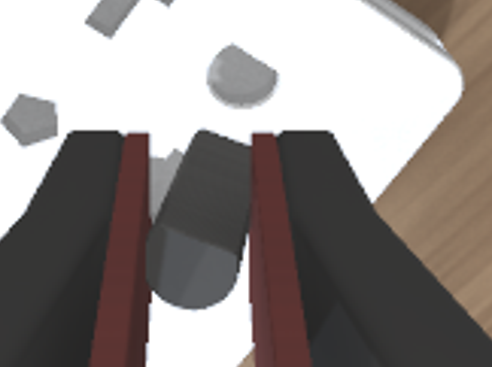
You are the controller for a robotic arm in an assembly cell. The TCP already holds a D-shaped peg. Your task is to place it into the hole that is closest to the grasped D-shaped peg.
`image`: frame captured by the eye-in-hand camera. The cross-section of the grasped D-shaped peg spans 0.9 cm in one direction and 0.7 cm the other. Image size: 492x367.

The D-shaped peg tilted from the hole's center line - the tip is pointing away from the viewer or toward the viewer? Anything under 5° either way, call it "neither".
Away

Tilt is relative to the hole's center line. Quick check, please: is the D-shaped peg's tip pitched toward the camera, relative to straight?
No

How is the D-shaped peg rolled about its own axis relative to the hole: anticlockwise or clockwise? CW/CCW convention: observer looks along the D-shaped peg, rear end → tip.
Anticlockwise

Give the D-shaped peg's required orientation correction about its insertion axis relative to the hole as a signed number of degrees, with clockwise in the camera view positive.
18°

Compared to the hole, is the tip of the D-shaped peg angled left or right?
Right.

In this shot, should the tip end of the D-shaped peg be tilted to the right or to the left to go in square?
It should be tilted to the left.

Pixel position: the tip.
x=225, y=158

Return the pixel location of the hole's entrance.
x=244, y=74

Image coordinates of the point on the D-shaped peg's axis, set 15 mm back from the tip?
x=208, y=209

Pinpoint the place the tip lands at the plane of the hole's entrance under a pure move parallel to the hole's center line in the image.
x=208, y=76

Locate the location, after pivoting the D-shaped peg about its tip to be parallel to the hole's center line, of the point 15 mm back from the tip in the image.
x=240, y=231
